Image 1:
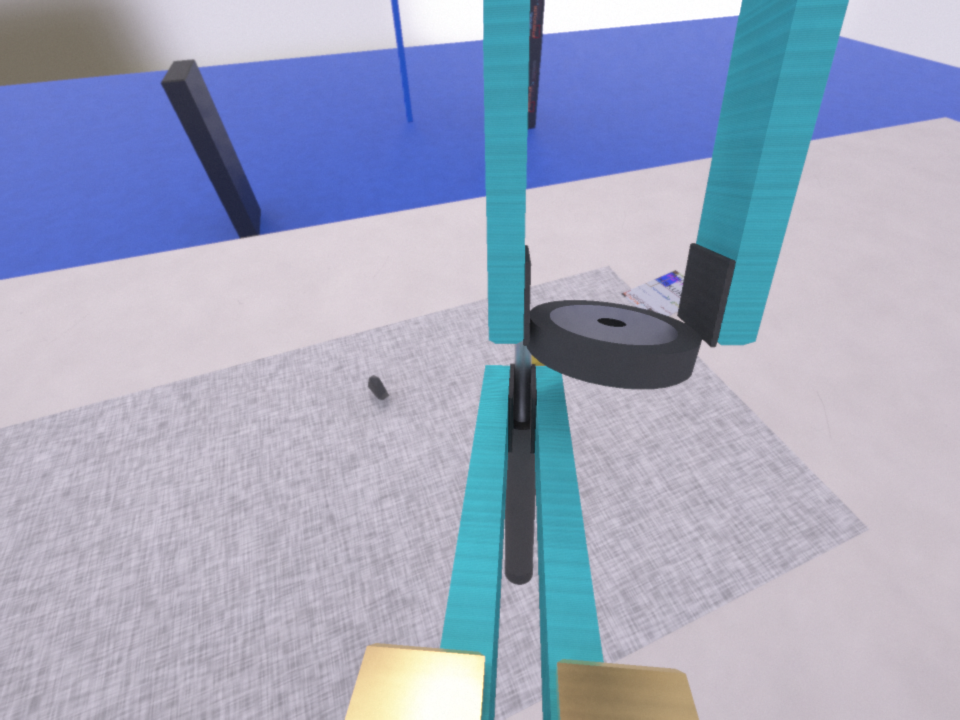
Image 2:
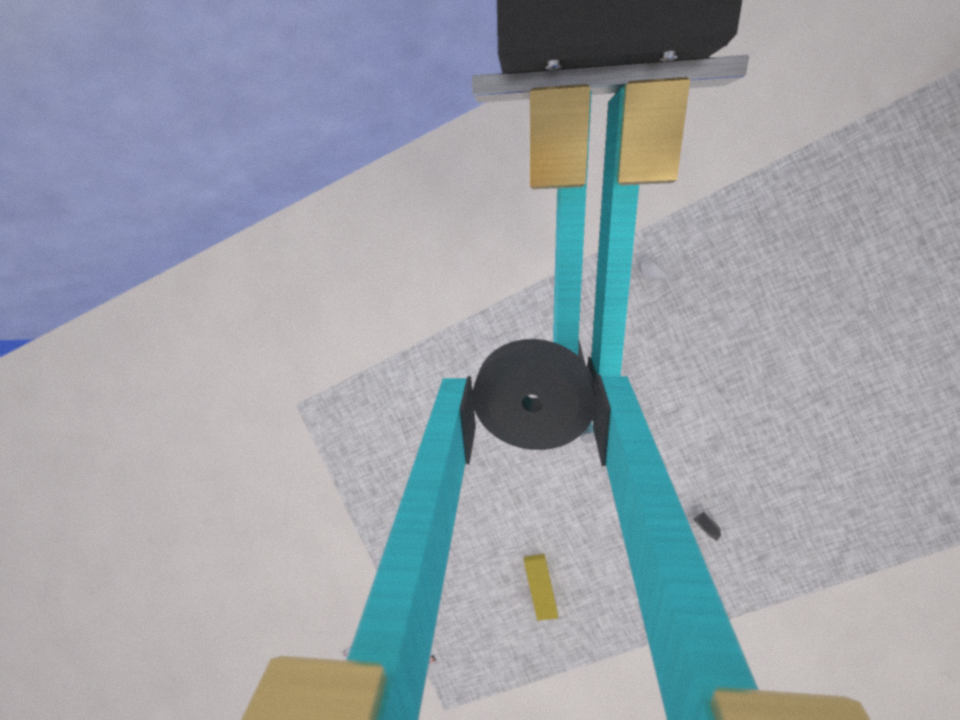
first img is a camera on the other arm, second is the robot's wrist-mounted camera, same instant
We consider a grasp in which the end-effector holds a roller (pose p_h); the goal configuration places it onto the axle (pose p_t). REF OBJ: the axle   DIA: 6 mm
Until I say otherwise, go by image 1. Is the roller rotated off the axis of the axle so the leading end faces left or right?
left
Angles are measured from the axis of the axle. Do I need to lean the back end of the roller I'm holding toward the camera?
Yes.
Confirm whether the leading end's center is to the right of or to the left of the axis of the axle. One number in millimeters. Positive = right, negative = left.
+25.0
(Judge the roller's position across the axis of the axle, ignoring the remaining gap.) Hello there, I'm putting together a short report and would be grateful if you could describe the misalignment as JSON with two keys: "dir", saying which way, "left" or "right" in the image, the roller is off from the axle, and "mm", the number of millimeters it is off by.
{"dir": "right", "mm": 25.0}
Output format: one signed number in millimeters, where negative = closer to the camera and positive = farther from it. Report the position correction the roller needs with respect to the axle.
23.7
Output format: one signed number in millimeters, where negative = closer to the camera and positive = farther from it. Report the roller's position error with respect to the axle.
-23.7
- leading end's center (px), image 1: (605,353)
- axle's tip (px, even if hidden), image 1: (523,332)
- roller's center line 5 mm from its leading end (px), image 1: (608,336)
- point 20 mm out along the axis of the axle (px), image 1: (524,274)
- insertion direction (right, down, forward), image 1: [0.03, 0.91, 0.42]
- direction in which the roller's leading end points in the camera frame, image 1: [-0.07, 0.92, 0.39]
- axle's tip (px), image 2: (588,438)
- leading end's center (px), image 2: (534,389)
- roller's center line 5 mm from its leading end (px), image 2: (533,397)
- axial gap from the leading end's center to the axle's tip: 4.1 mm
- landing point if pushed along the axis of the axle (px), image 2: (533,383)
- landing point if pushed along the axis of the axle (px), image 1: (603,367)
